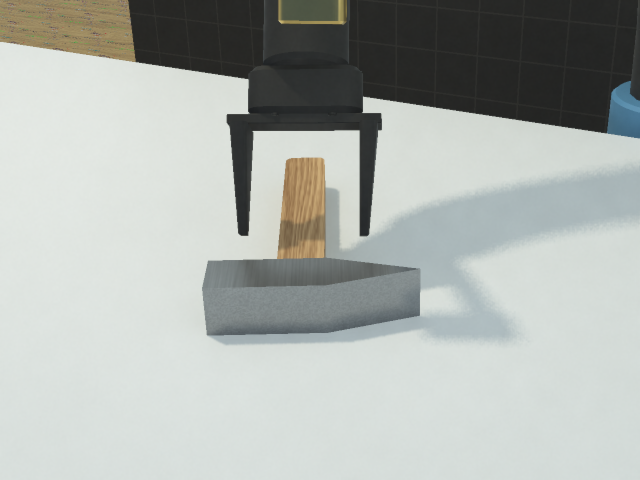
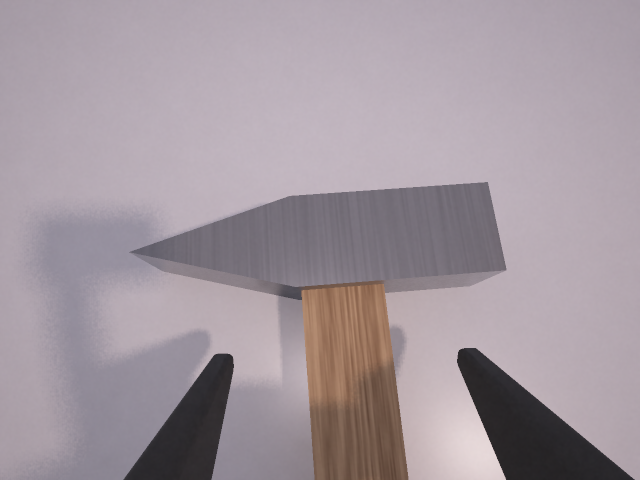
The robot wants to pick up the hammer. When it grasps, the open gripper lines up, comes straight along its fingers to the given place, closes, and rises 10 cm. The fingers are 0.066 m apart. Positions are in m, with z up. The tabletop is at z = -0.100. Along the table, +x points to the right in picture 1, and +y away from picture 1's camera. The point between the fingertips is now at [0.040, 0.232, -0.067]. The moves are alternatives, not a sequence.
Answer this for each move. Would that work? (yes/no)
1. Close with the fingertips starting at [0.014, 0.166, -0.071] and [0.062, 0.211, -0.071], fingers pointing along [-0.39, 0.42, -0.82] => no
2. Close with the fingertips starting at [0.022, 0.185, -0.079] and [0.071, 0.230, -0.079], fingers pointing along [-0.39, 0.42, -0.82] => no
